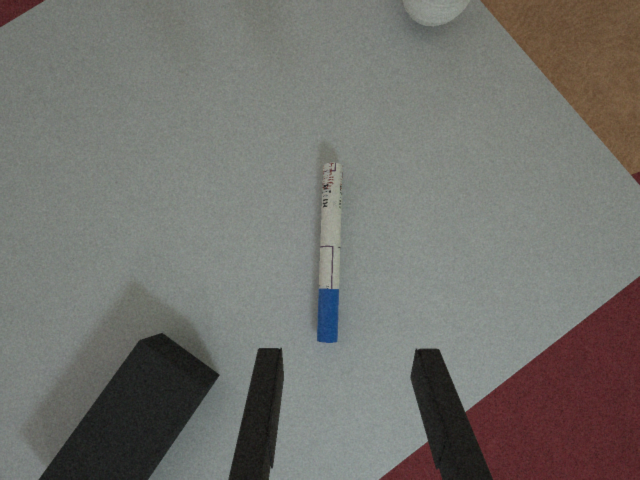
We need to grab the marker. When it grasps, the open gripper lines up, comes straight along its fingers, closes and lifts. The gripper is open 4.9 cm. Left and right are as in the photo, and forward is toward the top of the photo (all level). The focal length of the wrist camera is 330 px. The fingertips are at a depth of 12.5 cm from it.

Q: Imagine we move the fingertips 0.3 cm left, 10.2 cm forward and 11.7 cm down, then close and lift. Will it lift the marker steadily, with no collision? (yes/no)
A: no

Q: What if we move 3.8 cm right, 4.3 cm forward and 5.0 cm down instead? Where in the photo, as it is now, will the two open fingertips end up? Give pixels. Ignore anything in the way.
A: [363, 258] and [453, 258]

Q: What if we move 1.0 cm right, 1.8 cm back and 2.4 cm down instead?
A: [310, 392] and [421, 392]

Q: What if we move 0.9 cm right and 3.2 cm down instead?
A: [309, 346] and [413, 346]

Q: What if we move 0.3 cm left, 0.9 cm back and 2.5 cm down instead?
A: [282, 369] and [390, 369]
